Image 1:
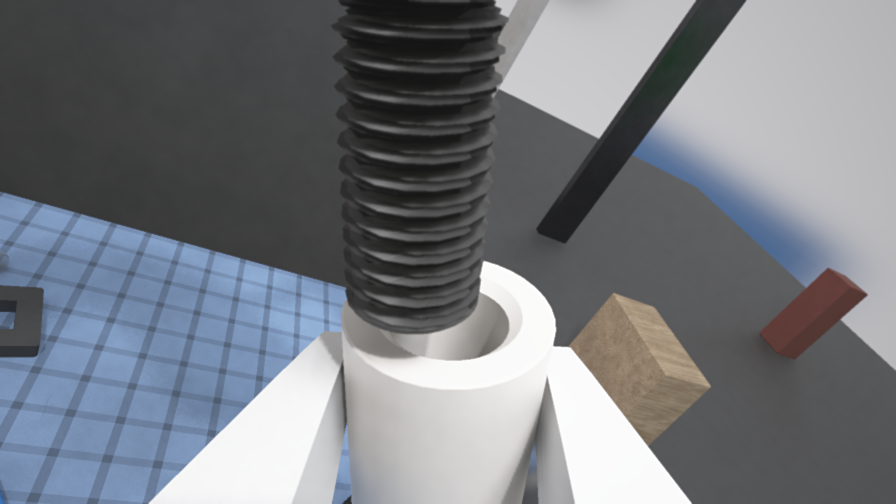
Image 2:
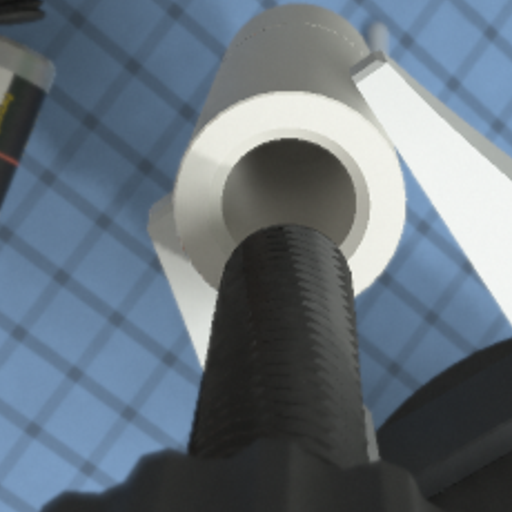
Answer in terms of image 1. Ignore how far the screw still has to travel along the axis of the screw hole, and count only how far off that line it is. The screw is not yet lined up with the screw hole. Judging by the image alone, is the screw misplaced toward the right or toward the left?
Toward the left
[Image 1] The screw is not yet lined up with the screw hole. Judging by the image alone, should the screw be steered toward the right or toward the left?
Toward the right
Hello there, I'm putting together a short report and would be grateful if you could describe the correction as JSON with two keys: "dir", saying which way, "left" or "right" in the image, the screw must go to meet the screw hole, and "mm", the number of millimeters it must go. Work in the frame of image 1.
{"dir": "right", "mm": 5.6}
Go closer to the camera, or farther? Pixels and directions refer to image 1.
Farther.
